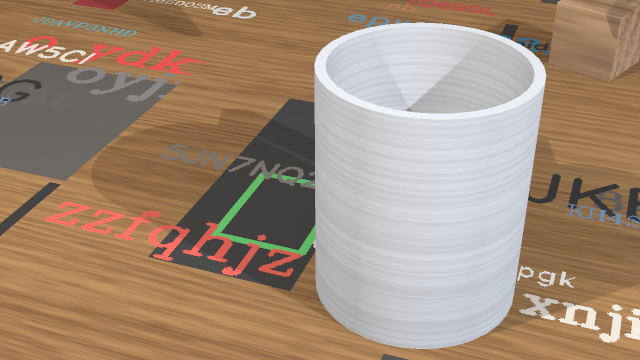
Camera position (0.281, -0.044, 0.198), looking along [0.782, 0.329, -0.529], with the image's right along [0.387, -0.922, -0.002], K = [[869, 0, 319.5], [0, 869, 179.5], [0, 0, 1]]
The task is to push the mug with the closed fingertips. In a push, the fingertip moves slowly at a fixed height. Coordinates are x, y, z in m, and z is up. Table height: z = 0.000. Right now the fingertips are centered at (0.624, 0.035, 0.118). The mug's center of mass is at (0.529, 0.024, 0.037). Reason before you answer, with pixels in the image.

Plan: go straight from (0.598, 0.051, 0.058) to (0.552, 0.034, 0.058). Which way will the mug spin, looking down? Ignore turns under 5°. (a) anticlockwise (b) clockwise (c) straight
Center of mass: (418, 185)
Path: (408, 44) to (414, 98)
Looking along the push, its line passes 0.001 m right of the center of mass.
That leaves almost no lever to turn it.
Answer: c
